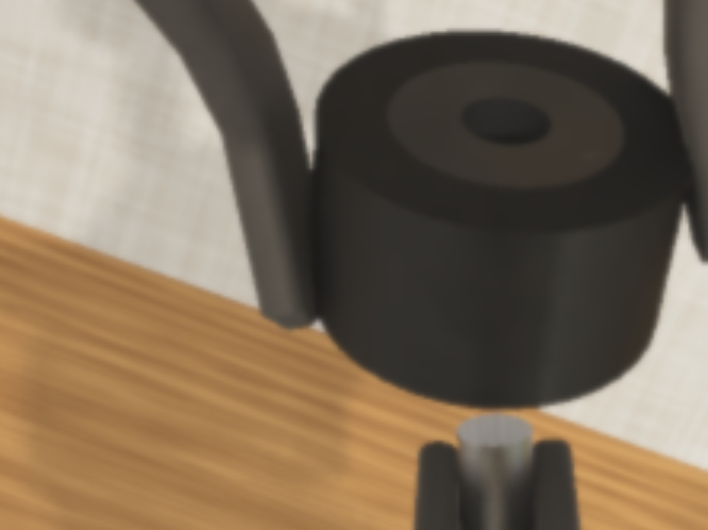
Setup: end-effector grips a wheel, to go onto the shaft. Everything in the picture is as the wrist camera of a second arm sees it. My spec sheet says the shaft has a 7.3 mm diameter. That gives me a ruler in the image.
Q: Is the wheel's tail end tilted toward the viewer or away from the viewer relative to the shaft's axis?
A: toward

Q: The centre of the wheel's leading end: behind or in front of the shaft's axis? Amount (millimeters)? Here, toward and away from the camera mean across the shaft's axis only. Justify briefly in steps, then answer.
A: Leading end at (485, 296), shaft at (494, 429)
Gap along the axis ≈ 12.7 mm
Pushed straight on, it lands at (488, 419)
Its miss has a component of 10.2 px away from the viewer
Scale that way ≈ 4.37 px/mm
Offset = 10.2 / 4.37 = 2.3 mm
=> 2.3 mm behind

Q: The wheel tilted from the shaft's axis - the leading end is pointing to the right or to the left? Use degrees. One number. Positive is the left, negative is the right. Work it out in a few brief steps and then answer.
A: Leading end at (485, 296)
10 mm back along its center line: (495, 209)
If it were straight, that would be at (482, 193)
The difference has a component of 12.7 px to the right
At about 11.05 px/mm, that's 12.7 / 11.05 = 1.1 mm
Its tail end leans asin(1.1 / 10) = 6° that way, so its leading end points to the left
=> 6

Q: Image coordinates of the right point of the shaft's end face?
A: (532, 428)

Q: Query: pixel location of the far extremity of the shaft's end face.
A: (493, 414)

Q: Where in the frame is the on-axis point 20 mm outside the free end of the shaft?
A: (489, 228)

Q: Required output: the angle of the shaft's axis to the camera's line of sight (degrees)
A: 65

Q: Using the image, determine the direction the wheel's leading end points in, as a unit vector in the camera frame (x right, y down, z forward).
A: [-0.10, 0.77, 0.63]

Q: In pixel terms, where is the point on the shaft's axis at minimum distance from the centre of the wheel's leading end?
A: (491, 305)
